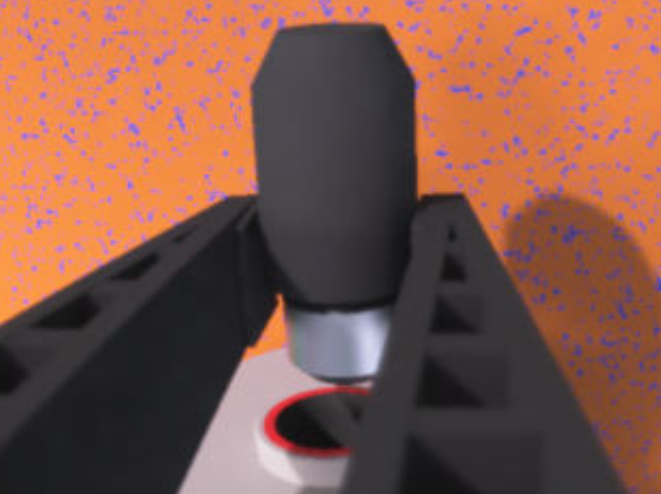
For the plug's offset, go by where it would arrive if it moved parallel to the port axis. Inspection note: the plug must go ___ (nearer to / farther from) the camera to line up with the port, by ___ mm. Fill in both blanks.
Farther from, 2.0 mm
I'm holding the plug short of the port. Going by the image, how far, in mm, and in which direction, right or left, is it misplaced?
3.0 mm, right
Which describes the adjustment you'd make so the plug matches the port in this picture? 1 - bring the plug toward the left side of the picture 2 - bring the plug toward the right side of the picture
1
